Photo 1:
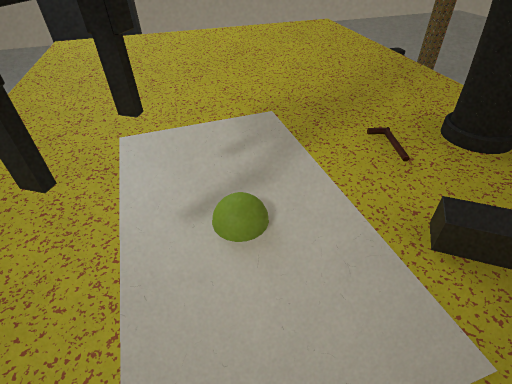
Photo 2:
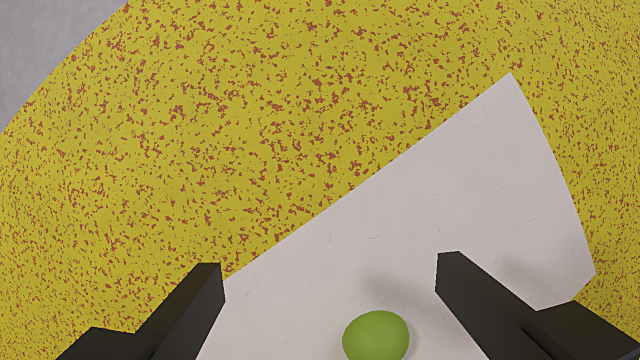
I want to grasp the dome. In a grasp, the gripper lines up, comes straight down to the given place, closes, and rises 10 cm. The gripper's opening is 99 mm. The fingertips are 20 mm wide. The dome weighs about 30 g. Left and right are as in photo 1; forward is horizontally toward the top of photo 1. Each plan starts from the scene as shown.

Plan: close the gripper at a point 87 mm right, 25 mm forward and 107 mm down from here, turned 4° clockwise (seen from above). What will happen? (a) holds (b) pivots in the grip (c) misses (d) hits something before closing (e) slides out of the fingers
d

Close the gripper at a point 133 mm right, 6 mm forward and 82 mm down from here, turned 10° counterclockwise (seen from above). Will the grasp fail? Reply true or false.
true
